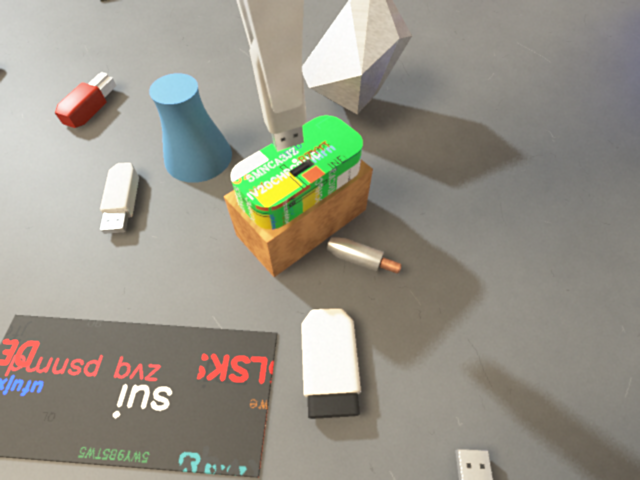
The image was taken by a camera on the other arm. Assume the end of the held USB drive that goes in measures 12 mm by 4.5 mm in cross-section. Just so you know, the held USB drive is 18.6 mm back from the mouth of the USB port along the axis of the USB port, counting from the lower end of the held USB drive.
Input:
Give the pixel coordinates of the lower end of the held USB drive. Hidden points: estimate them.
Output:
x=289, y=143
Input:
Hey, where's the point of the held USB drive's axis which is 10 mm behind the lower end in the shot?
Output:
x=286, y=125
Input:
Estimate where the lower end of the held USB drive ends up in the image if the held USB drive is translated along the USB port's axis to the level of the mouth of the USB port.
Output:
x=291, y=174
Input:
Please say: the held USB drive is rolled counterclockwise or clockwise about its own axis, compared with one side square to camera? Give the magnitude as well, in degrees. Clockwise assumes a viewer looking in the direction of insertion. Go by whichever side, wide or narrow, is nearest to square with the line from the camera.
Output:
13° counterclockwise
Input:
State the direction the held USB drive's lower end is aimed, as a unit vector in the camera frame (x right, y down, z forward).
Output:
[0.04, 0.50, 0.87]
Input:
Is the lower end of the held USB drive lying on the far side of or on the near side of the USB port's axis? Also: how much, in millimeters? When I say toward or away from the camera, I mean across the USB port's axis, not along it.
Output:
4 mm to the near side
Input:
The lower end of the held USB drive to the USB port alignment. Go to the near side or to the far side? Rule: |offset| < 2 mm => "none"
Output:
Far side
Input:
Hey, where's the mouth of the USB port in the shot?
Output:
x=301, y=167
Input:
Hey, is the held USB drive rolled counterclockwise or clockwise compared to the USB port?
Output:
Clockwise
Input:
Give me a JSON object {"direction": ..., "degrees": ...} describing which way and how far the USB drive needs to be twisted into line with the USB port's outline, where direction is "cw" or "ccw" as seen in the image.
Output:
{"direction": "ccw", "degrees": 19}
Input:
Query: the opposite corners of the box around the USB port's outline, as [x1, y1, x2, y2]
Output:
[287, 158, 315, 177]
